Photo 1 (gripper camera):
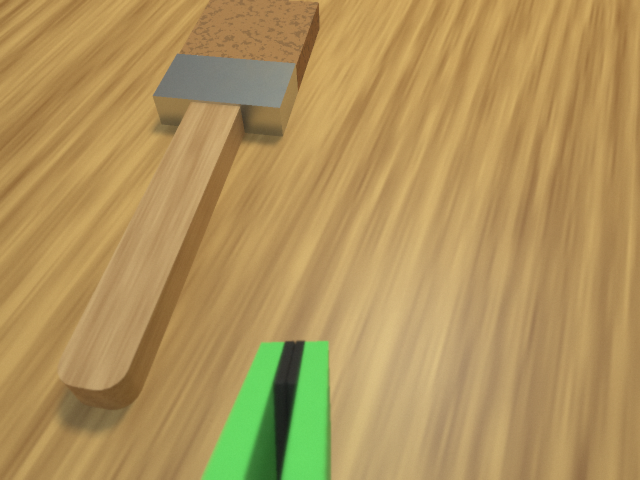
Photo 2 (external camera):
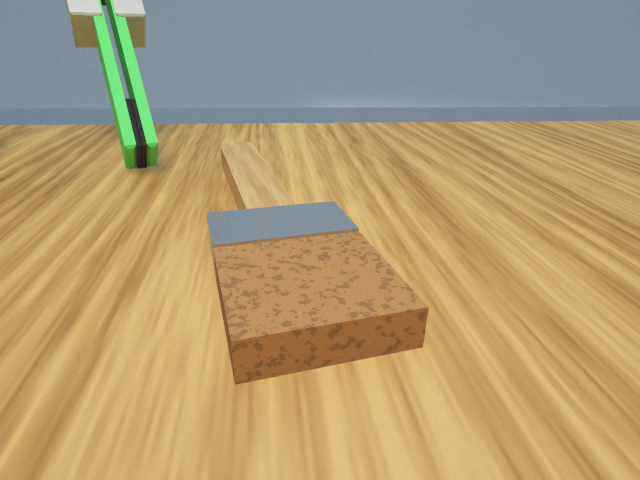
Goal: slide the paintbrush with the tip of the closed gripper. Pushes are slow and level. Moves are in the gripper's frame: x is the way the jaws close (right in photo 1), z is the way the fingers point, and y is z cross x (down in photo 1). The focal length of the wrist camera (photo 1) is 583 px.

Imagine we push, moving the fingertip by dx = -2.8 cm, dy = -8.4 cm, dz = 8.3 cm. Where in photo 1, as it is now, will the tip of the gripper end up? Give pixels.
[226, 88]

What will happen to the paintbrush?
It slides along with almost no turn.
